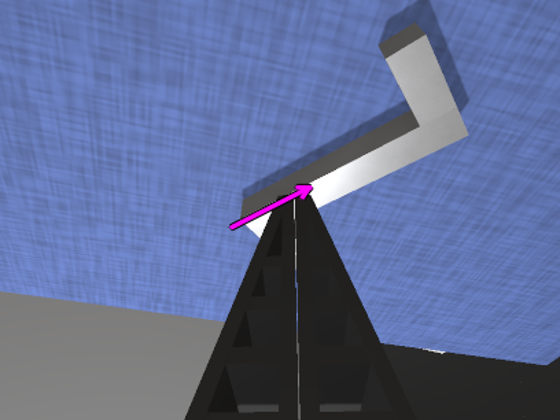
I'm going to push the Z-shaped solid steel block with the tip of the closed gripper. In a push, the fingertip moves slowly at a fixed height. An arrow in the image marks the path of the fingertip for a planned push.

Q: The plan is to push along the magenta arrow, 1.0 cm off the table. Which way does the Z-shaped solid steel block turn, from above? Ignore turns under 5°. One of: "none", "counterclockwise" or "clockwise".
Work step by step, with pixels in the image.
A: The push goes from (231, 227) to (309, 187).
In the image, it goes mostly right.
The center of mass is at (342, 171).
The push's line passes through the center of mass.
Pushing right, through the center of mass, slides it with almost no turn.
Answer: none
